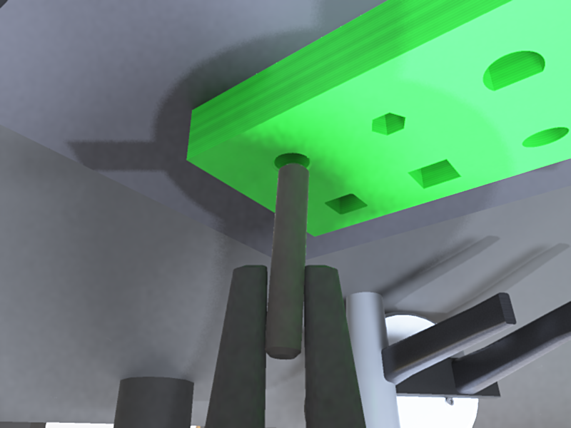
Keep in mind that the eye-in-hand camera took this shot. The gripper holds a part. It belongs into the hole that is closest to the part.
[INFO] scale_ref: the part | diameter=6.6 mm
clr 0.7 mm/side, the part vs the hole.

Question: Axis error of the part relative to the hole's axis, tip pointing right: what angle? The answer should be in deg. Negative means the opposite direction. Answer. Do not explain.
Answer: 3

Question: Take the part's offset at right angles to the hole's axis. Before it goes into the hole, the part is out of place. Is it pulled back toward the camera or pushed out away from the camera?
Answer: Pulled back

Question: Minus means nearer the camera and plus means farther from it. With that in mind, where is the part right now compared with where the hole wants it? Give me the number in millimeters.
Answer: -5.0 mm
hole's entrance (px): (291, 164)
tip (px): (294, 168)
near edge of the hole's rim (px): (291, 154)
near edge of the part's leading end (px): (294, 163)
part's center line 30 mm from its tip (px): (285, 304)
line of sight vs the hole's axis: 57 degrees
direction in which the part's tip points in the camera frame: [0.06, -0.88, 0.46]
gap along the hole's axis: 4.5 mm
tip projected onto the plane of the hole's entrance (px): (293, 151)
